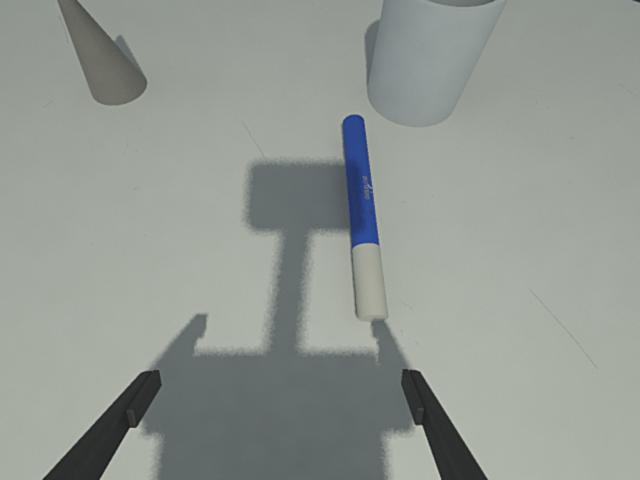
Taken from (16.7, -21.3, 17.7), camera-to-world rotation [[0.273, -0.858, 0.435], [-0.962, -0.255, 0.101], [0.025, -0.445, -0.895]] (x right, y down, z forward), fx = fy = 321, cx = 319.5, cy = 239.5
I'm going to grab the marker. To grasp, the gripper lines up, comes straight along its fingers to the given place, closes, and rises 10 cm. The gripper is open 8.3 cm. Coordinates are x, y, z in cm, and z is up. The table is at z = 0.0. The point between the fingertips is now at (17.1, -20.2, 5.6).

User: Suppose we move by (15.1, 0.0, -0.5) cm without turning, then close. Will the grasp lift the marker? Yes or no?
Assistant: No
